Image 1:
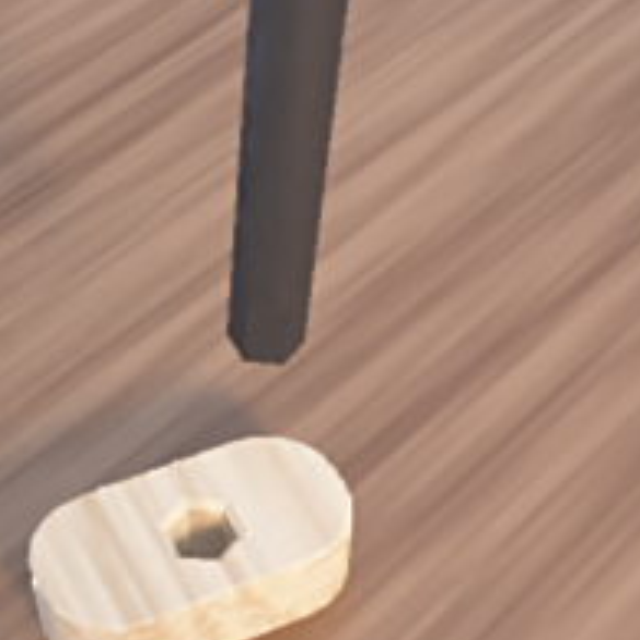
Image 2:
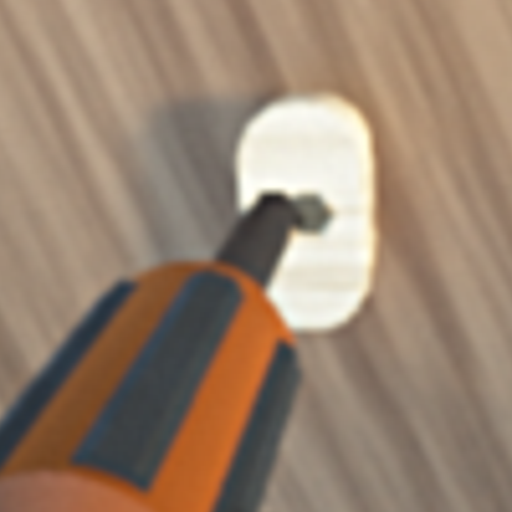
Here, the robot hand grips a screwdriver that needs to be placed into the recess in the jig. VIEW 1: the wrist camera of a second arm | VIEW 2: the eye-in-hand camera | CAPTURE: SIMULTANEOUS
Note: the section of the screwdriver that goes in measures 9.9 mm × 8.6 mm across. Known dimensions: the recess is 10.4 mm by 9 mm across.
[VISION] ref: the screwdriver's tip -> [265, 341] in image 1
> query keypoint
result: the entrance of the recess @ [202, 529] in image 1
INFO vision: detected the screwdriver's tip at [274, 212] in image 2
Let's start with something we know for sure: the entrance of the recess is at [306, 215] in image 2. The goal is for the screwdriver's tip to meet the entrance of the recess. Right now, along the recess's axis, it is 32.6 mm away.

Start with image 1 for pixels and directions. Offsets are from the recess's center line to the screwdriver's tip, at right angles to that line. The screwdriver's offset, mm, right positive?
8.8 mm
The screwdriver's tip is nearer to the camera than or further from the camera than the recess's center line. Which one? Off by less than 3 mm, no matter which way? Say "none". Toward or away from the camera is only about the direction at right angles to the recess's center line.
further
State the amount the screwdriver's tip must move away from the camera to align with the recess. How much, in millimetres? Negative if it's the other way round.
-4.0
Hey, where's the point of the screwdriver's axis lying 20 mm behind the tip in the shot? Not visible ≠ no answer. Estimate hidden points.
[277, 220]
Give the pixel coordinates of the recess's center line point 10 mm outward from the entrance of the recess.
[200, 483]
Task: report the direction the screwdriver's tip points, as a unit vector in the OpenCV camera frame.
[-0.08, 0.55, 0.83]
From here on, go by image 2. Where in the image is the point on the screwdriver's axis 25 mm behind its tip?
[255, 248]
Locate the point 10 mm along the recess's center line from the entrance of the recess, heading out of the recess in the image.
[298, 229]
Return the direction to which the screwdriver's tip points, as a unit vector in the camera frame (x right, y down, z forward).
[-0.06, -0.23, 0.97]
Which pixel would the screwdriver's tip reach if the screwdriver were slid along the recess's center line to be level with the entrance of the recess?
[304, 168]
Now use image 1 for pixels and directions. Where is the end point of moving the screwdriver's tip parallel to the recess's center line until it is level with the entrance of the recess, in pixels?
[263, 506]
